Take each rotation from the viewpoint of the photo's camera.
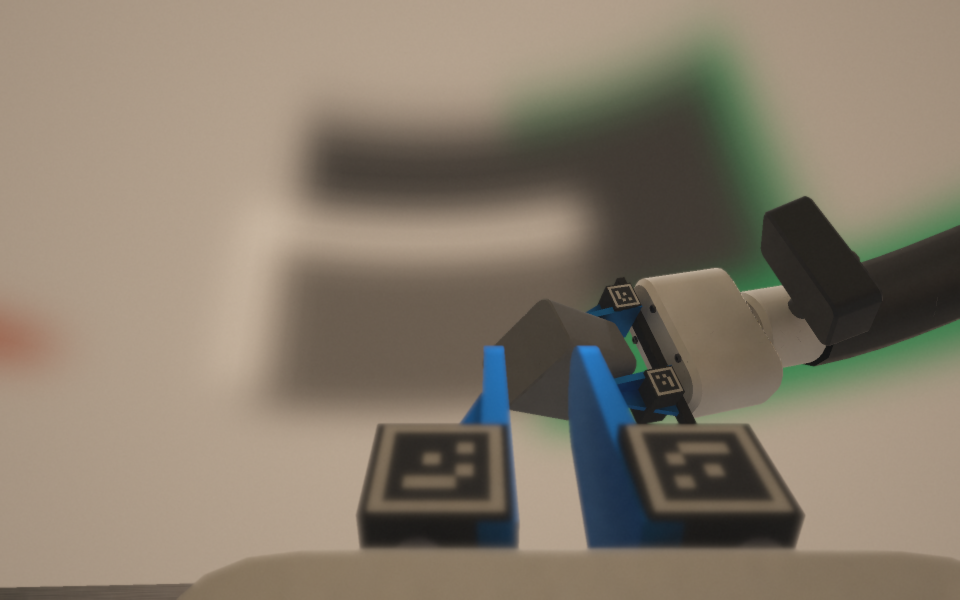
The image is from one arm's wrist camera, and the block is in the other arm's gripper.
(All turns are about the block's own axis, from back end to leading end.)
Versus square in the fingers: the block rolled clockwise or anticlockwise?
anticlockwise
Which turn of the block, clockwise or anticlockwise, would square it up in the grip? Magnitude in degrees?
clockwise, 6 degrees
